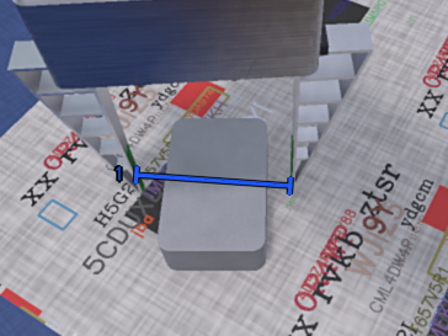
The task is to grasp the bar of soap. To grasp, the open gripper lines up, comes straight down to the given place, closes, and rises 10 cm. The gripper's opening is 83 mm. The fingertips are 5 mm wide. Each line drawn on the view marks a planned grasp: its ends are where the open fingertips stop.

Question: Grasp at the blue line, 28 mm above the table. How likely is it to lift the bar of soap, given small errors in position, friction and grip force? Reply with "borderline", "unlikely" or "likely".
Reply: unlikely
